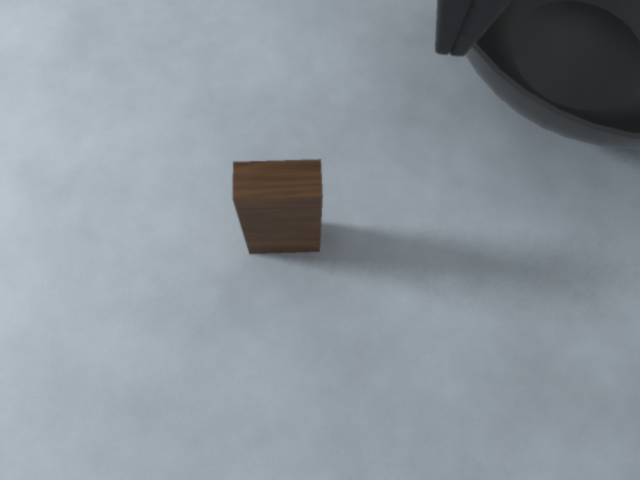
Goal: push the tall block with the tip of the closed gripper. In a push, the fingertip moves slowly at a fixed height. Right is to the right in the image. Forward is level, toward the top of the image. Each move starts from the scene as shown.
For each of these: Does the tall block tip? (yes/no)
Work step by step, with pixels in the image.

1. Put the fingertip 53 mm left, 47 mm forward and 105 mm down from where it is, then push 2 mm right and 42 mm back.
Center of mass: (281, 211)
Path: (277, 112) to (279, 192)
The push is 52 mm up, and the edge of the base is 9 mm past the center of mass.
Tipping takes table friction over about 0.2, and most tables have more.
Answer: yes

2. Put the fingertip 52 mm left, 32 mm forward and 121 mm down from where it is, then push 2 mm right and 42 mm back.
Center of mass: (281, 211)
Path: (280, 157) to (282, 237)
The push is 36 mm up, and the edge of the base is 9 mm past the center of mass.
Tipping takes table friction over about 0.2, and most tables have more.
Answer: yes
